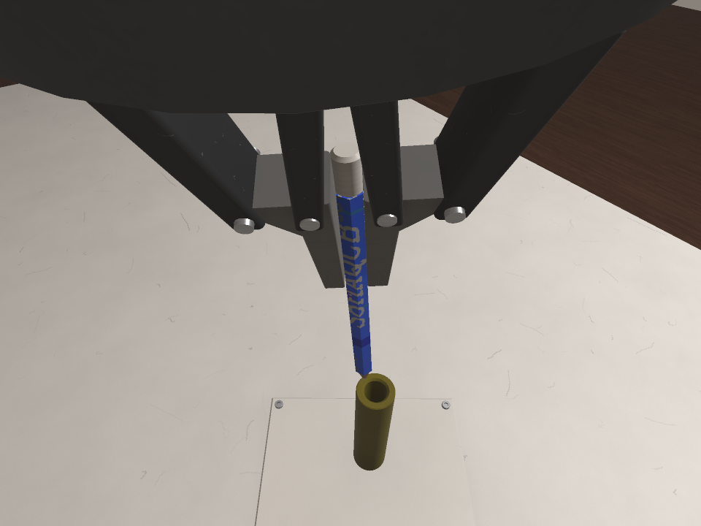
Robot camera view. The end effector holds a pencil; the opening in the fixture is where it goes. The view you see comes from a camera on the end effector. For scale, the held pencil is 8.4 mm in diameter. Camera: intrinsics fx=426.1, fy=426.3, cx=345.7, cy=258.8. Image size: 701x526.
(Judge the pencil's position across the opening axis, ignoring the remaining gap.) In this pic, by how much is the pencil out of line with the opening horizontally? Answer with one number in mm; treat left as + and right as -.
+5.7 mm

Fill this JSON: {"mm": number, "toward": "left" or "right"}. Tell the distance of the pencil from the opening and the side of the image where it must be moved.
{"mm": 5.7, "toward": "right"}

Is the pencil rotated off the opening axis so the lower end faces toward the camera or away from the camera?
away

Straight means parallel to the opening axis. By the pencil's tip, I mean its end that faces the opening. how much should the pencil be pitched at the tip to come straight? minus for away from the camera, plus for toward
+5°

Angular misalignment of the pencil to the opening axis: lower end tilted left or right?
right

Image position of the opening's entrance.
[375, 390]

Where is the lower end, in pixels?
[364, 378]

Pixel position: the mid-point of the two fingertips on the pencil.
[355, 265]

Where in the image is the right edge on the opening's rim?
[387, 391]

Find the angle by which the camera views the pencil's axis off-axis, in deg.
26 deg

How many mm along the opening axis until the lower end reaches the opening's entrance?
7.3 mm

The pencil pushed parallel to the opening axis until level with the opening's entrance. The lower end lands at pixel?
[364, 386]

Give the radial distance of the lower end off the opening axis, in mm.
5.9 mm
